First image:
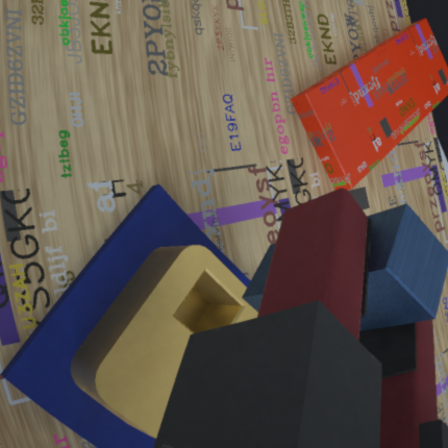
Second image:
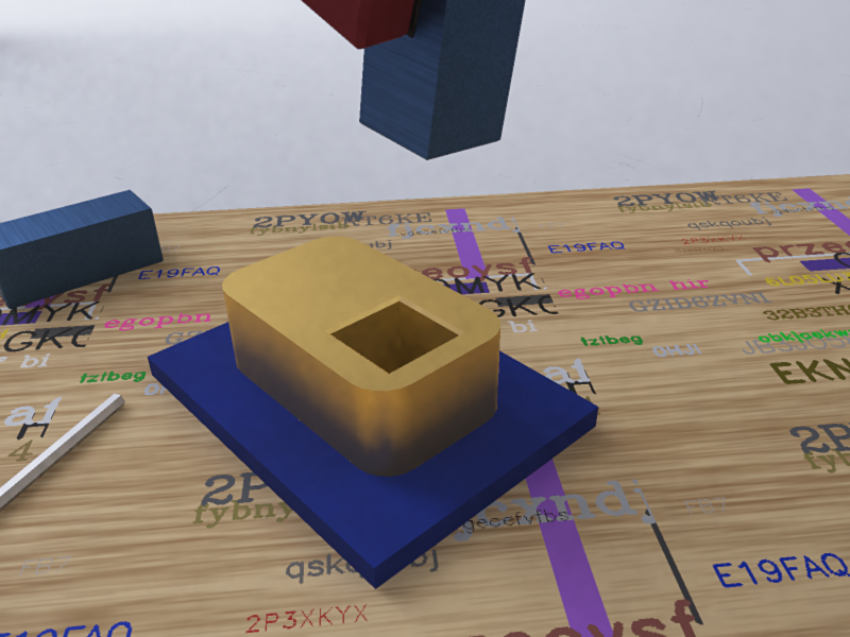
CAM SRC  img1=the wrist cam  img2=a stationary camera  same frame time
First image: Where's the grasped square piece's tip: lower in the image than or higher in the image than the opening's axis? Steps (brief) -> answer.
Tip at (278, 292), opening at (210, 310)
Gap along the axis ≈ 51.6 mm
Pushed straight in, it lands at (196, 289)
Its miss has a component of 20.5 px toward the top of the picture
Scale that way ≈ 2.39 px/mm
Offset = 20.5 / 2.39 = 8.6 mm
So: higher

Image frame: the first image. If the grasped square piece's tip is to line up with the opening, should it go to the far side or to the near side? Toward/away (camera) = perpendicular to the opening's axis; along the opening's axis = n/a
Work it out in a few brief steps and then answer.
The first image: tip at (278, 292), opening at (210, 310)
The second image: tip at (429, 133), opening at (394, 331)
Let g be the gap along the axis, d the offset away from the first image's camera, and s the offset downward in the first image
s ≈ -8.6 mm
In the first image it looks 22.2 mm out along the axis: 0.55 g + 0.83 d + 0.03 s = 22.2
In the second image it looks 45.5 mm out along the axis: 0.83 g - 0.53 d + 0.15 s = 45.5
Solving: g = 51.8 mm, d = -7.2 mm
So: far side

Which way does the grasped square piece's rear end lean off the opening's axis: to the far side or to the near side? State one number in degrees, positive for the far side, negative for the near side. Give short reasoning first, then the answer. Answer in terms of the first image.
Tip at (278, 292)
50 mm back along its center line: (397, 266)
If it were straight, that would be at (397, 290)
The difference has a component of 1.4 px to the far side
At about 2.2 px/mm, that's 1.4 / 2.2 = 0.6 mm
Its rear end leans asin(0.6 / 50) = 1° that way, so its tip points to the near side
So: 1

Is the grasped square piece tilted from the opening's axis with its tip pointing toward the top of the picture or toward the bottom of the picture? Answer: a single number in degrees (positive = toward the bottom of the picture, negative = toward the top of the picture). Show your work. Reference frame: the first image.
Tip at (278, 292)
50 mm back along its center line: (397, 266)
If it were straight, that would be at (397, 290)
The difference has a component of 23.6 px toward the top of the picture
At about 3.53 px/mm, that's 23.6 / 3.53 = 6.7 mm
Its rear end leans asin(6.7 / 50) = 8° that way, so its tip points toward the bottom of the picture
So: 8
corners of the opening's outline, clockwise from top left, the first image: (206, 270), (243, 306), (215, 350), (175, 315)
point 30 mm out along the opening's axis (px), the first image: (255, 314)
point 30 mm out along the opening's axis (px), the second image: (389, 228)
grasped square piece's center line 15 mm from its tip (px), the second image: (437, 68)
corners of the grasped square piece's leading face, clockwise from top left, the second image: (362, 124), (432, 109), (496, 141), (426, 160)
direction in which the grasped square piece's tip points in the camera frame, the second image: [-0.11, 0.81, 0.57]
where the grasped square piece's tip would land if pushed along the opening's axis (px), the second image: (432, 320)
